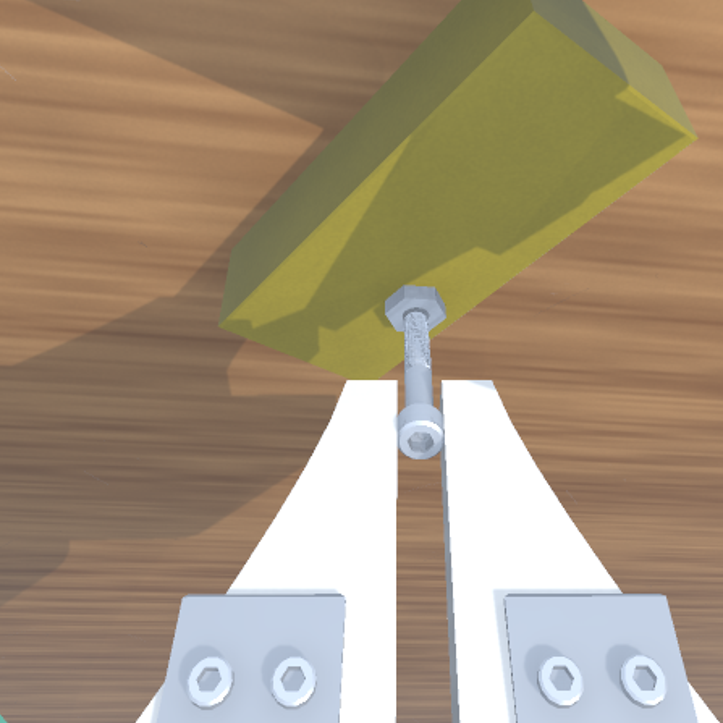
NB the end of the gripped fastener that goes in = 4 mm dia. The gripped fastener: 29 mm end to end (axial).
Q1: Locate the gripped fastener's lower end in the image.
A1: (415, 321)
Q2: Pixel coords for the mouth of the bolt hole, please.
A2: (415, 316)
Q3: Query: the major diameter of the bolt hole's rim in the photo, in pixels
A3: 27 px
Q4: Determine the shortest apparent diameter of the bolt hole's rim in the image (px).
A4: 17 px
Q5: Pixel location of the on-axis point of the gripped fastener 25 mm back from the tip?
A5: (419, 421)
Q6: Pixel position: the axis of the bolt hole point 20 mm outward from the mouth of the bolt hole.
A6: (421, 411)
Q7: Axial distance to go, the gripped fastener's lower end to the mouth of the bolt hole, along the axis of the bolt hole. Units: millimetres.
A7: 12 mm
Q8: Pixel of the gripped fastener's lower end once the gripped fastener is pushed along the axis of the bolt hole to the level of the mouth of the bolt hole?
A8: (412, 265)
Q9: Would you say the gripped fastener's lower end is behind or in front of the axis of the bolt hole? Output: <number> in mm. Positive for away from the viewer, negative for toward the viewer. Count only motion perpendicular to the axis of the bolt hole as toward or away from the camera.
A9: -14
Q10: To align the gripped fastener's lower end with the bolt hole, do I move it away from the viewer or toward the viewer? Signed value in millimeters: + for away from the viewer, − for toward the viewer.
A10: 14
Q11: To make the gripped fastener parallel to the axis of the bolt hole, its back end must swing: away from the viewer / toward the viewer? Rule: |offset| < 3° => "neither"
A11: away
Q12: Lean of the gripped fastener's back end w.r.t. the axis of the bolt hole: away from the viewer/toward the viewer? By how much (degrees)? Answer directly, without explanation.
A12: toward, 22°
